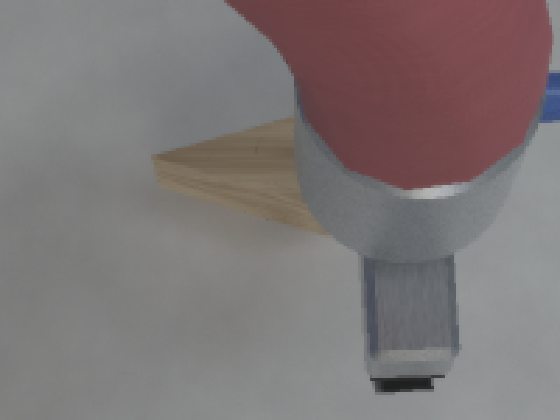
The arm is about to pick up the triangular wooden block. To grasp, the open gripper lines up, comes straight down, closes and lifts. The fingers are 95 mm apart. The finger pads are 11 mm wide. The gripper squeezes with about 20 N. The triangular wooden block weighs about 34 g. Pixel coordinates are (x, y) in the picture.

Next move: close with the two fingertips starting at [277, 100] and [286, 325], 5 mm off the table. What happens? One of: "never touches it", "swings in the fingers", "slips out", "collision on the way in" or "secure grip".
secure grip
